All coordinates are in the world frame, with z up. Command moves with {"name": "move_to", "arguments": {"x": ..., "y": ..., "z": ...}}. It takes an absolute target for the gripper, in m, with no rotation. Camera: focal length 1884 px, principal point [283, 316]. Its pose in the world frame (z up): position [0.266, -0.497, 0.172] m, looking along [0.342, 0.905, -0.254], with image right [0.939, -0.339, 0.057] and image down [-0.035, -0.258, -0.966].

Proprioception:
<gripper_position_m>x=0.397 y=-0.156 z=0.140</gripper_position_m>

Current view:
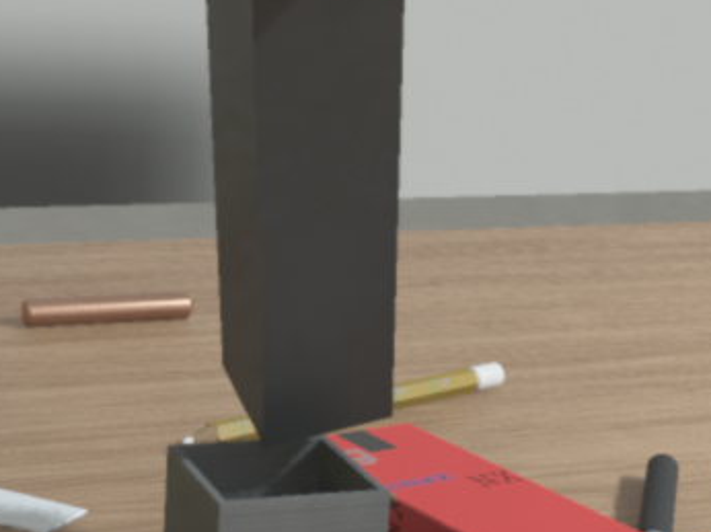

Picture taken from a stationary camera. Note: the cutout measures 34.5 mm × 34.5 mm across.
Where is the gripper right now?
x=0.397 y=-0.156 z=0.140
